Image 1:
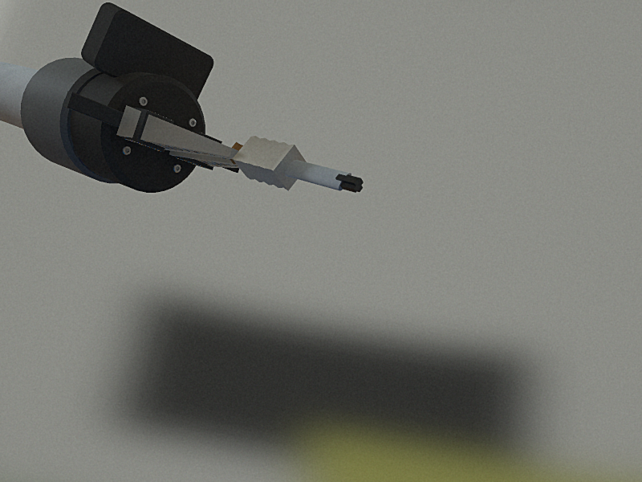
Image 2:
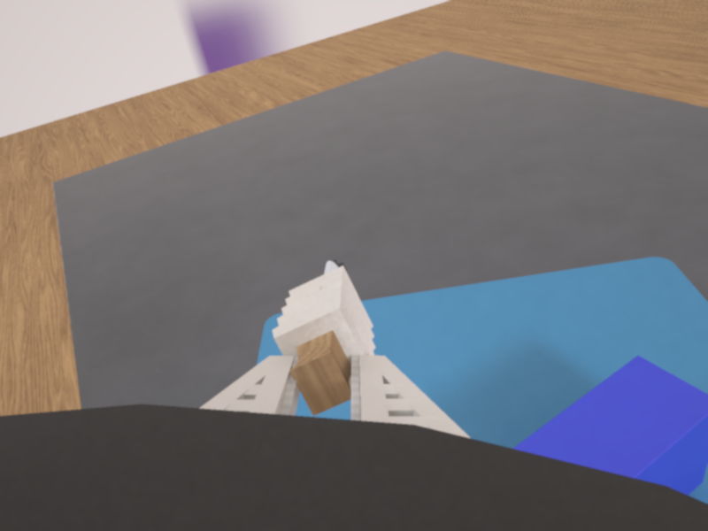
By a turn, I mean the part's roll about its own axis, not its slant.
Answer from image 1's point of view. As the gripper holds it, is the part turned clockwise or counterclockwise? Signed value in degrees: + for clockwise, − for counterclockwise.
25.4

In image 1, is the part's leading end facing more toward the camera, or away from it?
toward

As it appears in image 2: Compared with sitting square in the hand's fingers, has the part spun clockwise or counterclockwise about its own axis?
counterclockwise

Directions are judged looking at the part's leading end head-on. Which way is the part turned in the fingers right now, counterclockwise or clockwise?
clockwise
